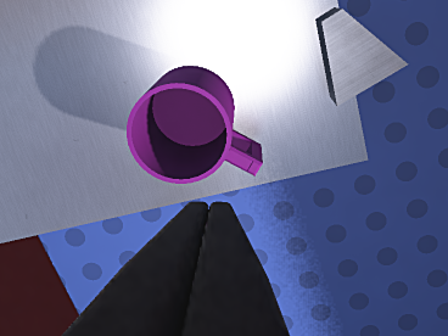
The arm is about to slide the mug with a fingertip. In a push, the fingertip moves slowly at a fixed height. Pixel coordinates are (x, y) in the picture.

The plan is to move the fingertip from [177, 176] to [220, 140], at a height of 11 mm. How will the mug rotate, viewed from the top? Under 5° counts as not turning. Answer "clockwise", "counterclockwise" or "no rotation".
counterclockwise
